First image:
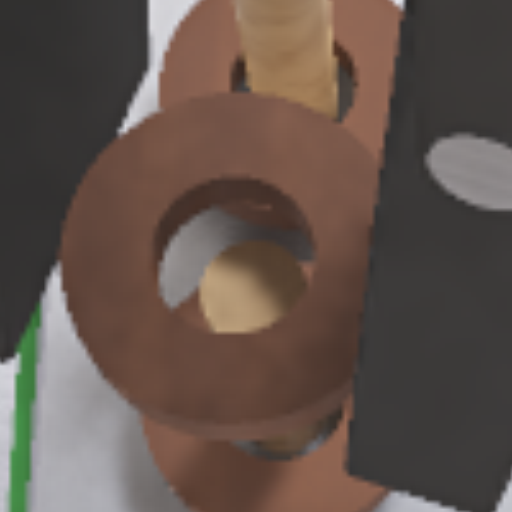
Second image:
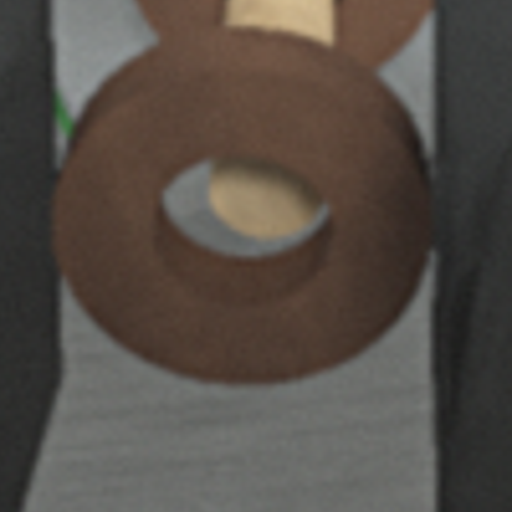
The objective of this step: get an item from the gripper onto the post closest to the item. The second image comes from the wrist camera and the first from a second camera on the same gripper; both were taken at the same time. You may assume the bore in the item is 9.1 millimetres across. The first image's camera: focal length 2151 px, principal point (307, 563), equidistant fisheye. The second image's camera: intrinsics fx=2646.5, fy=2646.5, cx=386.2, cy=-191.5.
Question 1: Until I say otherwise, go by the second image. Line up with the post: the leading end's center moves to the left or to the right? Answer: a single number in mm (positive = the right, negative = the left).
1

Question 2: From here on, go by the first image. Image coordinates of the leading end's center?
(239, 277)

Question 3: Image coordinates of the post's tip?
(253, 291)

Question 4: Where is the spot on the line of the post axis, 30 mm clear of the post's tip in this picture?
(205, 96)

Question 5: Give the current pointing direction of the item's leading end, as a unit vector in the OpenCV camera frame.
[0.05, 0.16, 0.99]

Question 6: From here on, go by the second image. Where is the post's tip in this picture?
(267, 188)

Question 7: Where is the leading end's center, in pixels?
(247, 183)

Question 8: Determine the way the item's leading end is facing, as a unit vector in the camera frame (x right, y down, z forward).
[0.00, -0.43, 0.90]

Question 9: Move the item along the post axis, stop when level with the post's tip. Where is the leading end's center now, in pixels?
(247, 181)

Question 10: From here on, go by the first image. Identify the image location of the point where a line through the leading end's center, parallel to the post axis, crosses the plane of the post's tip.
(239, 278)
